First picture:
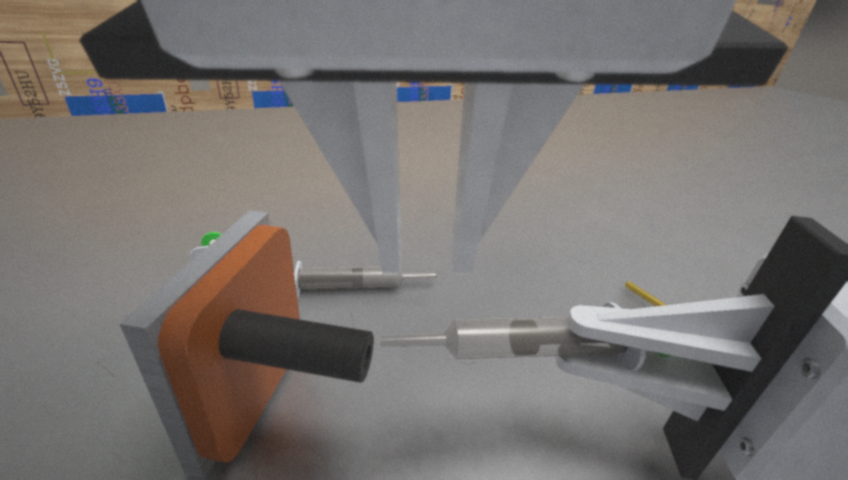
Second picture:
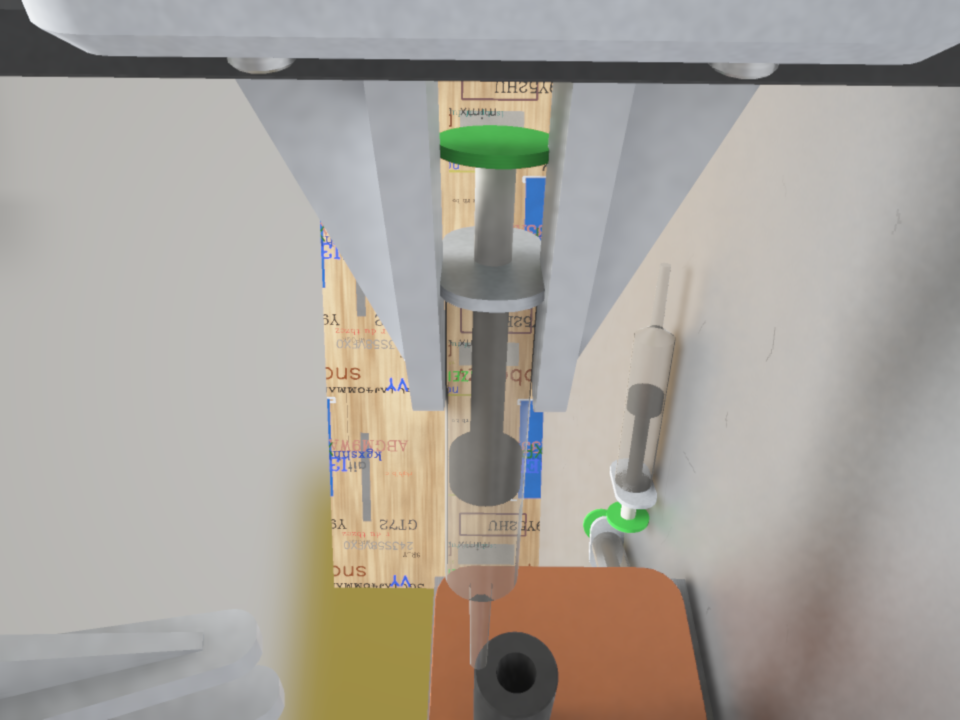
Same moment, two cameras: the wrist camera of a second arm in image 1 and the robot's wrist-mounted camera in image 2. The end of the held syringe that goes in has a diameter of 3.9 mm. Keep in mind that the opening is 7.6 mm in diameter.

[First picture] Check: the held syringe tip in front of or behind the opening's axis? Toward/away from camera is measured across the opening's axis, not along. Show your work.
The first picture: tip at (380,341), opening at (367,356)
The second picture: tip at (478,661), opening at (516,672)
Let g be the gap along the axis, d the offset away from the first picture's camera, and s the offset downward in the first picture
s ≈ -5.2 mm
In the first picture it looks 2.8 mm out along the axis: 0.98 g + 0.19 d = 2.8
In the second picture it looks 0.7 mm out along the axis: 0.34 g + 0.73 d - 0.59 s = 0.7
Solving: g = 3.8 mm, d = -5.0 mm
So: In front
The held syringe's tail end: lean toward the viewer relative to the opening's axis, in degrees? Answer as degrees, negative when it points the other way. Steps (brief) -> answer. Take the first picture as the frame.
If it were straight, the held syringe would be seen about 80° from end-on
It's seen about 92° from end-on
Its tail end leans 92 - 80 = 12° away from the viewer, so its tip points toward the viewer
So: -12
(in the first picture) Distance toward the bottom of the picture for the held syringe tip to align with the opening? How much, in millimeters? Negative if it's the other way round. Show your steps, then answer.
Tip at (380,341), opening at (367,356)
Gap along the axis ≈ 3.8 mm
Pushed straight in, it lands at (367,339)
Its miss has a component of 17.4 px toward the top of the picture
Scale that way ≈ 3.35 px/mm
Offset = 17.4 / 3.35 = 5.2 mm
So: +5.2
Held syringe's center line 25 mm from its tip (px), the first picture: (460,339)
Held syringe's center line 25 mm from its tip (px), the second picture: (481,564)
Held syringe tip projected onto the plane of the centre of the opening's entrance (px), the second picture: (478,669)
